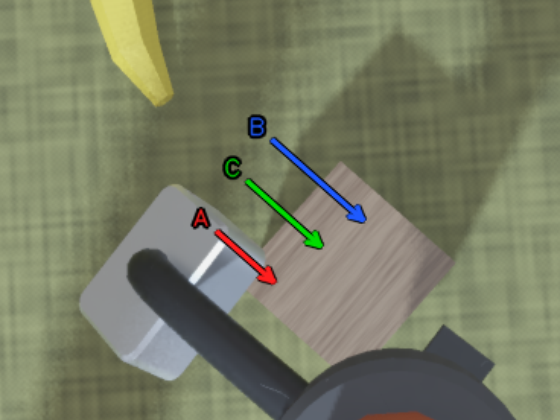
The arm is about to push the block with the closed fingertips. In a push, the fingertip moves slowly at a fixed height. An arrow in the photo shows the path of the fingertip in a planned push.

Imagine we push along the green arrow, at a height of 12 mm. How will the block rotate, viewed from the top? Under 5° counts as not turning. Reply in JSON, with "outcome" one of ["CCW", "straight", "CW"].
{"outcome": "straight"}
